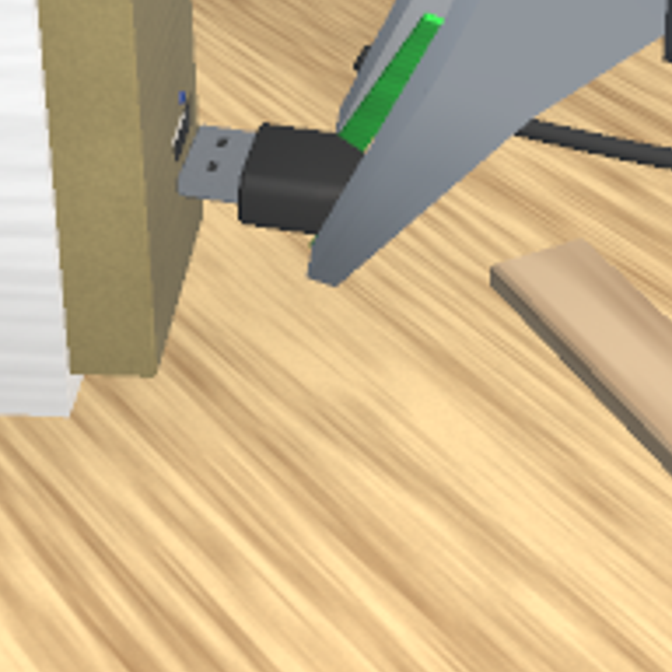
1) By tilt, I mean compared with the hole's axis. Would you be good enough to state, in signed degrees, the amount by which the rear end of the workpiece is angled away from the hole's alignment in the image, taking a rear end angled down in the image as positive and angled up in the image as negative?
+6°
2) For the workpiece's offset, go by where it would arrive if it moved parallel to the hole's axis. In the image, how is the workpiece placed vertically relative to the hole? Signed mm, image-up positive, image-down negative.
-4.7 mm
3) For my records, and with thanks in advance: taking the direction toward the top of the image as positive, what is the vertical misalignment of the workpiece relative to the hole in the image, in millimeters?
-4.7 mm
